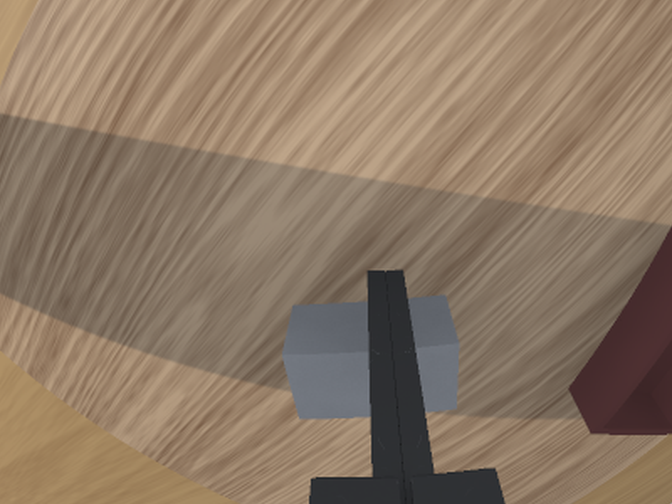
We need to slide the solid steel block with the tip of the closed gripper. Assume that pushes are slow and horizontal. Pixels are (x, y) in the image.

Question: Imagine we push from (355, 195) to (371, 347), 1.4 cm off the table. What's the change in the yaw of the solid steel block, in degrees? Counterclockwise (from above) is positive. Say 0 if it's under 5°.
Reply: 0
